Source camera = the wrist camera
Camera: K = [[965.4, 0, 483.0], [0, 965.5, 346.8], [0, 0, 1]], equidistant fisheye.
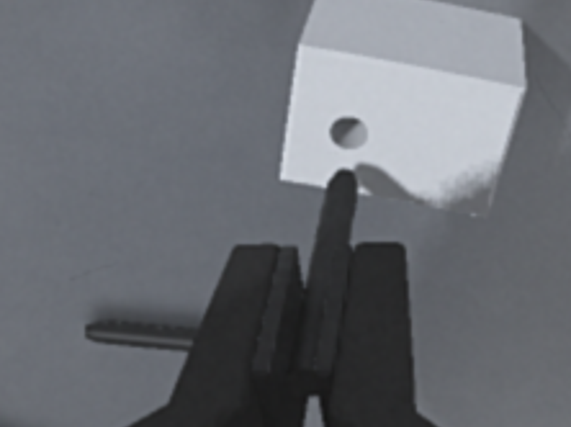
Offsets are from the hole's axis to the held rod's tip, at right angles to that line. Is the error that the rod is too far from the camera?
Yes
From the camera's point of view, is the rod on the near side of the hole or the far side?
The far side.
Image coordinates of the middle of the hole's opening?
[348, 133]
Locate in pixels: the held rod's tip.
[345, 176]
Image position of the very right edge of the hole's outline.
[368, 137]
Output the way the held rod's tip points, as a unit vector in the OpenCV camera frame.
[0.00, -0.70, 0.72]
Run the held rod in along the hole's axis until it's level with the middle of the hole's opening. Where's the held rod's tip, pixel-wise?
[348, 159]
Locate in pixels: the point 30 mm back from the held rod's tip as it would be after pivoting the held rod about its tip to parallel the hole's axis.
[313, 342]
